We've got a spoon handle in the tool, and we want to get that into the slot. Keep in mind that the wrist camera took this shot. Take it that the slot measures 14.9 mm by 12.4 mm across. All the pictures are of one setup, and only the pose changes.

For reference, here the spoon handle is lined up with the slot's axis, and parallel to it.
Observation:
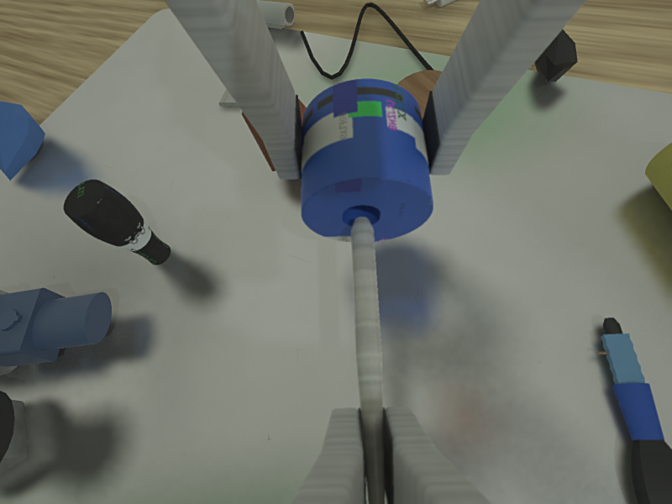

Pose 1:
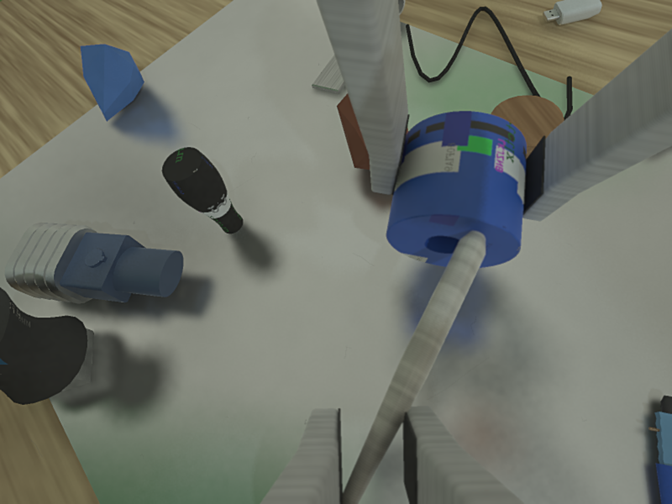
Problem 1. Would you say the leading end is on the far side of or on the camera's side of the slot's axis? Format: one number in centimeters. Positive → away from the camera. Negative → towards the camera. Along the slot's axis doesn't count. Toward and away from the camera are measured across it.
-1.28
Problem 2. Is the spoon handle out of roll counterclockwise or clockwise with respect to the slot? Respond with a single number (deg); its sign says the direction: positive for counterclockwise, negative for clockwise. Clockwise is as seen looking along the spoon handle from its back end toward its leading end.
31
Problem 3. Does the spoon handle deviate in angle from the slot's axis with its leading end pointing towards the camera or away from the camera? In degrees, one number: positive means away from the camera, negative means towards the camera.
0

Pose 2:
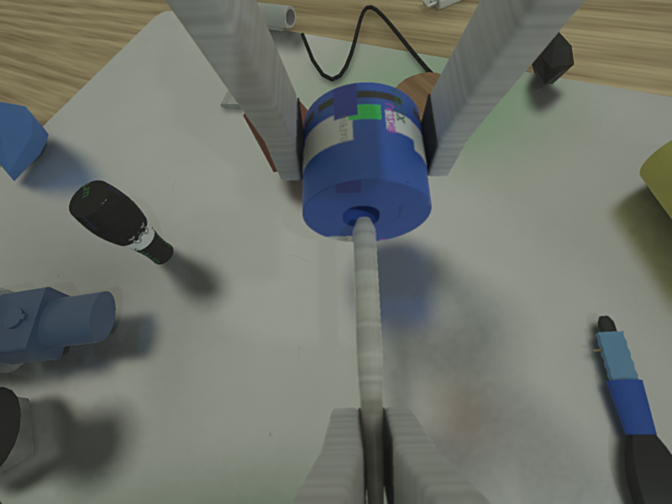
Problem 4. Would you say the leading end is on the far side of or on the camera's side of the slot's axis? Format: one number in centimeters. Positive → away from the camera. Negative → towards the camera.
-0.28
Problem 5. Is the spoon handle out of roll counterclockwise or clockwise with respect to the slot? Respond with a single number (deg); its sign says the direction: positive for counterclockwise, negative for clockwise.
0
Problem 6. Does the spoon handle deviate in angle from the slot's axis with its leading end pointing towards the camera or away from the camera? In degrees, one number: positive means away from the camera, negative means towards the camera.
0

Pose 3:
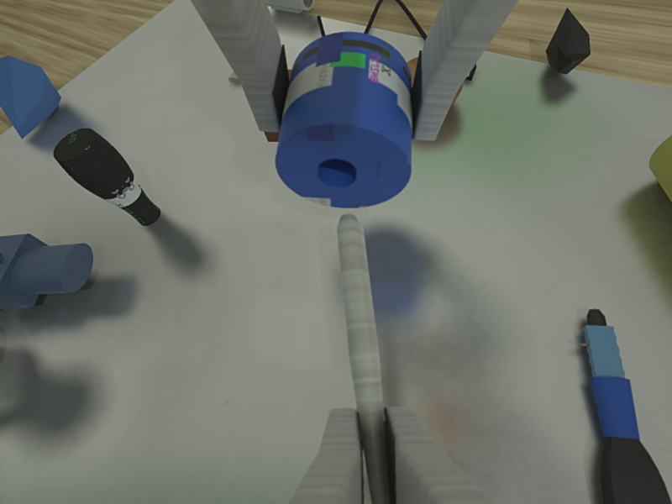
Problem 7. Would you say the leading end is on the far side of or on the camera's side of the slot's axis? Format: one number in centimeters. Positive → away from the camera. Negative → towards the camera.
0.53
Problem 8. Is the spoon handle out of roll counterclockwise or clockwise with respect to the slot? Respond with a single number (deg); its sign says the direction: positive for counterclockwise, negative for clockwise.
30
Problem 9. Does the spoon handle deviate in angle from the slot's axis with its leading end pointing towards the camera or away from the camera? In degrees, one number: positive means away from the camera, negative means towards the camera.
-5

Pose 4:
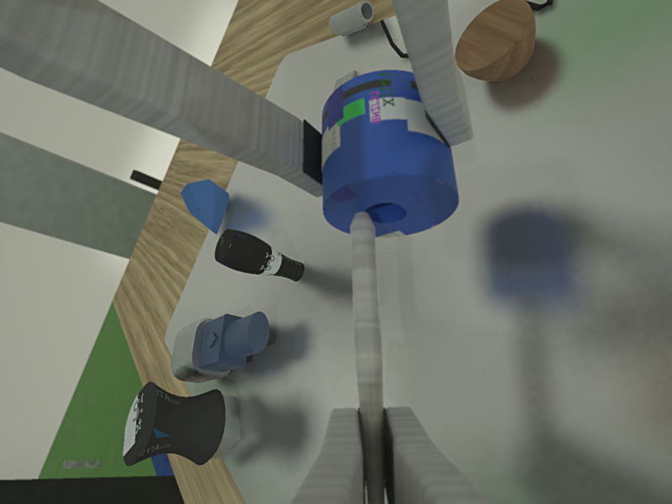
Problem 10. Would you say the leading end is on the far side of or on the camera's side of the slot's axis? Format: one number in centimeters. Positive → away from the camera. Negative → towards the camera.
-0.33
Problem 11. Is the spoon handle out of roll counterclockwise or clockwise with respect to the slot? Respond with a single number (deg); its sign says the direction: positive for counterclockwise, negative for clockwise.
-18
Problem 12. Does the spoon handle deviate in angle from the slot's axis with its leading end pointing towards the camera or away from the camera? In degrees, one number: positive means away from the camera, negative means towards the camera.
-2

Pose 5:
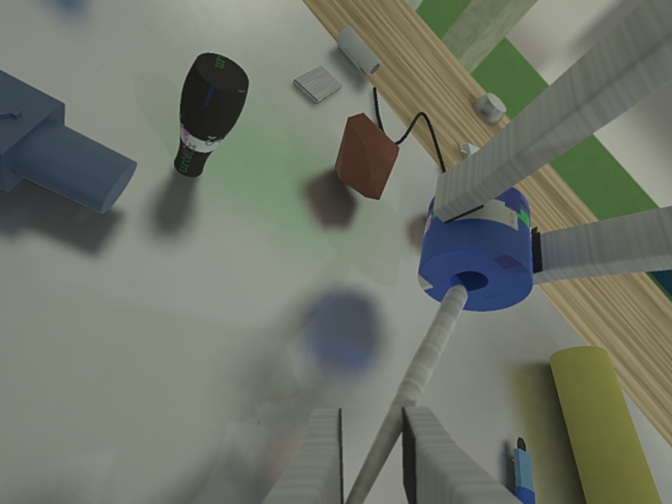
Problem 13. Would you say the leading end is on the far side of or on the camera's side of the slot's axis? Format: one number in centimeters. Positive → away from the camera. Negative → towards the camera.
-0.33
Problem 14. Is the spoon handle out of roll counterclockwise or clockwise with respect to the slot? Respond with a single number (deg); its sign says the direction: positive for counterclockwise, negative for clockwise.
32
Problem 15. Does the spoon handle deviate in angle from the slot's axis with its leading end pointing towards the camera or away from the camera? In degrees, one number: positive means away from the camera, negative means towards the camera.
18
